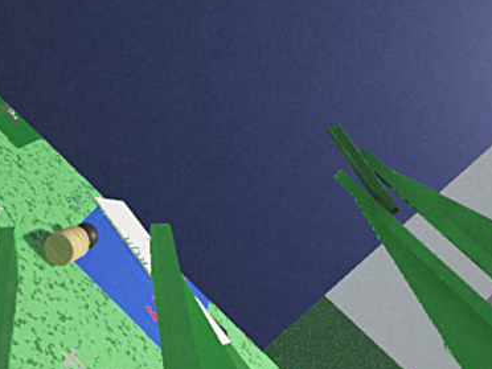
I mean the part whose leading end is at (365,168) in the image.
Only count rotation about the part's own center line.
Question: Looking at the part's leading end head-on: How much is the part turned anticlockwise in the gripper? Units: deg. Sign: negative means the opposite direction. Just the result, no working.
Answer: -13.5
